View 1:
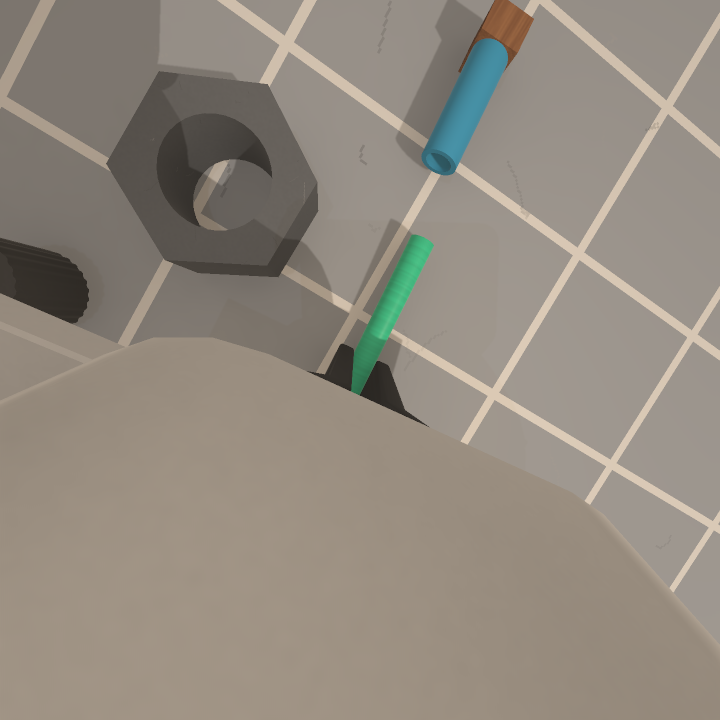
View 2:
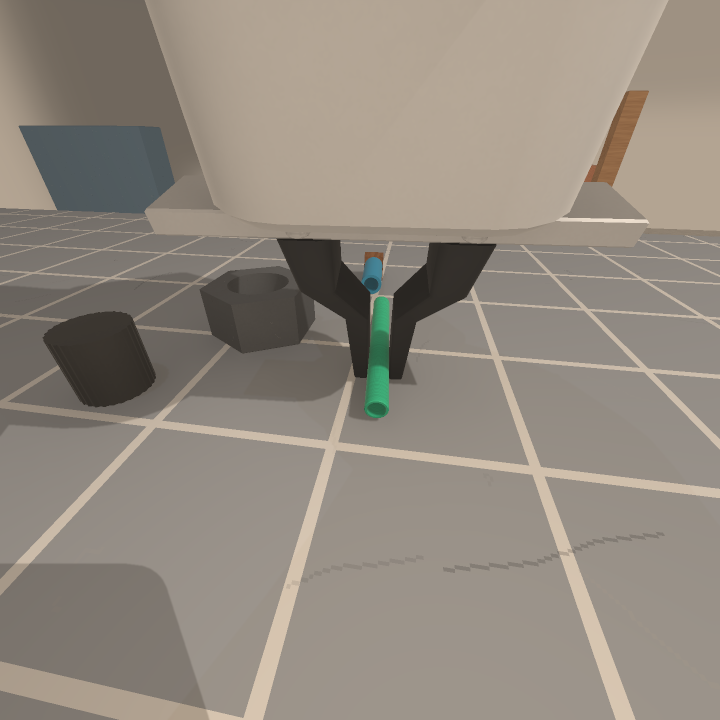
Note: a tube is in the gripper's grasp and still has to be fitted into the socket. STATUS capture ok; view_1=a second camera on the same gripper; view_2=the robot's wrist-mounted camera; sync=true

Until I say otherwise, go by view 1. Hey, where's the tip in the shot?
(422, 241)

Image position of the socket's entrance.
(438, 162)

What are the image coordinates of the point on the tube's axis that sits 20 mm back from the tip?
(390, 306)

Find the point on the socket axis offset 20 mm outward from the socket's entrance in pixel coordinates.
(405, 230)

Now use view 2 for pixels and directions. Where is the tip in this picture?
(381, 303)

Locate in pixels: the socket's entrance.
(371, 284)

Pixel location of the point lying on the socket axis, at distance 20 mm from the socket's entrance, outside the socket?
(369, 300)

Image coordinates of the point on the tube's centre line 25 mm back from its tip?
(380, 331)

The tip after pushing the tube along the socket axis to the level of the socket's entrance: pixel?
(382, 287)

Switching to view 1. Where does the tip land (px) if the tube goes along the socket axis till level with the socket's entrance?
(454, 175)

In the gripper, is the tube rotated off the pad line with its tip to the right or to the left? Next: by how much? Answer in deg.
0°

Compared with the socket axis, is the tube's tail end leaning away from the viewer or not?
yes

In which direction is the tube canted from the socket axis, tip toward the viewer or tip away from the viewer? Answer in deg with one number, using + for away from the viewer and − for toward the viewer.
-2

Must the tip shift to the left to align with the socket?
yes

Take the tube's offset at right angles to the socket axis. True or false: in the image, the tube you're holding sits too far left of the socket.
False

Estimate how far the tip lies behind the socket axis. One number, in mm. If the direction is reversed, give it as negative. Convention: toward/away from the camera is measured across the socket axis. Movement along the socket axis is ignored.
2

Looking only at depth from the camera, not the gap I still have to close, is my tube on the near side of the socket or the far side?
It's on the far side.

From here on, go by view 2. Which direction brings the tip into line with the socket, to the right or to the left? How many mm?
6 mm left

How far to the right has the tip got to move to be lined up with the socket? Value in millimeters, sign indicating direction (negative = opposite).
-6
